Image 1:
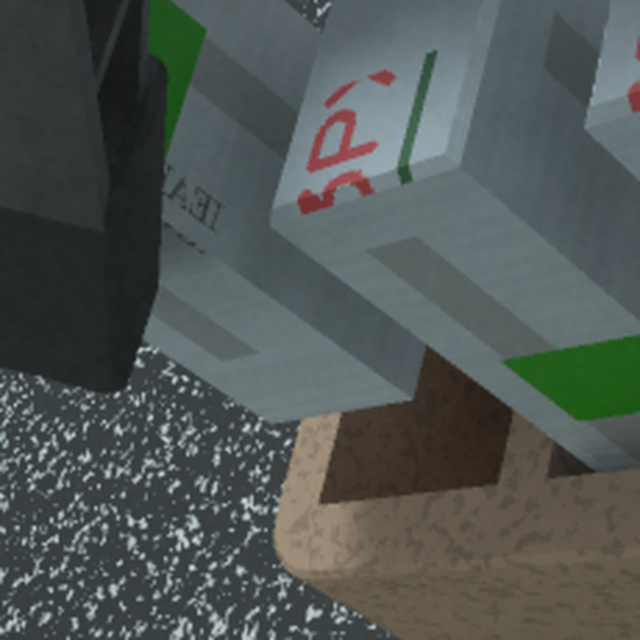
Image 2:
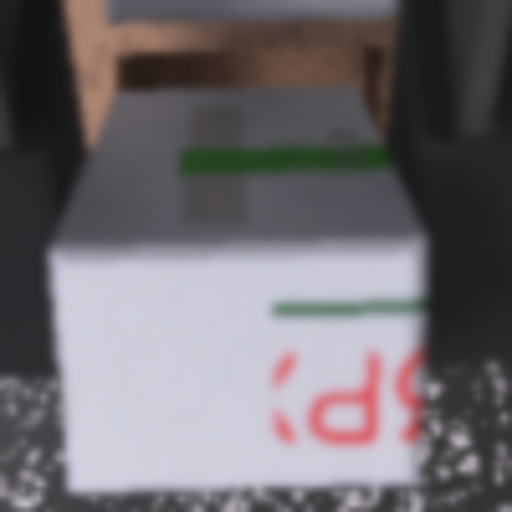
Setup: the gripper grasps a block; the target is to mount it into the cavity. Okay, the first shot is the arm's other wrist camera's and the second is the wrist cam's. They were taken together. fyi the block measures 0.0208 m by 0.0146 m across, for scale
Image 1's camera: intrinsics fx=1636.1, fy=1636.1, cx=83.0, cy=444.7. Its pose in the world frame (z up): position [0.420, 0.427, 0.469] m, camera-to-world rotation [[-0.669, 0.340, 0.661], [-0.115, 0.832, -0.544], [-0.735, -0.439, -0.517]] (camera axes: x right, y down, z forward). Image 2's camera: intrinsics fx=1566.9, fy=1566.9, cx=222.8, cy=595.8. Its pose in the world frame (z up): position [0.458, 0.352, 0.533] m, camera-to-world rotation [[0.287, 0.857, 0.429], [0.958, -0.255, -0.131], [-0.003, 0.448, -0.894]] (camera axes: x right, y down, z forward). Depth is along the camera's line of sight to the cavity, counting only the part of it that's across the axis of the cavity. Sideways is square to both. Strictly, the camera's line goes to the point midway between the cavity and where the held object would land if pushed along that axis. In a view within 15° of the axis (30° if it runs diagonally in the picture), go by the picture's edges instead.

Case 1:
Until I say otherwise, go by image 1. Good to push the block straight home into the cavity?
Yes. It's lined up and straight, so slide it straight in.
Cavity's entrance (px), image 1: [435, 358]
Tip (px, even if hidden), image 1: [374, 299]
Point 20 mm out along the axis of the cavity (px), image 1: [266, 232]
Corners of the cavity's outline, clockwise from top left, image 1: [382, 252], [558, 205], [497, 484], [317, 505]
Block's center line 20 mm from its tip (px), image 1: [196, 164]
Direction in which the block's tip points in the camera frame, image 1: [0.73, 0.44, 0.52]
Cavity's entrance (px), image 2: [250, 151]
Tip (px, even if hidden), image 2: [236, 172]
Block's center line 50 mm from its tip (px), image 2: [240, 343]
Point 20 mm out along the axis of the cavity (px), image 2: [253, 199]
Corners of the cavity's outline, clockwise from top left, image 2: [113, 53], [383, 45], [379, 245], [125, 252]
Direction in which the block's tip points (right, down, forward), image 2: [0.00, -0.45, 0.89]
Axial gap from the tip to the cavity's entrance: 8 mm
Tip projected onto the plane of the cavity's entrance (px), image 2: [236, 155]
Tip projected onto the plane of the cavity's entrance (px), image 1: [435, 344]
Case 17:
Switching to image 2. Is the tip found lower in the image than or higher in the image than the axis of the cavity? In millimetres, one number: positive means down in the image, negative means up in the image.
0
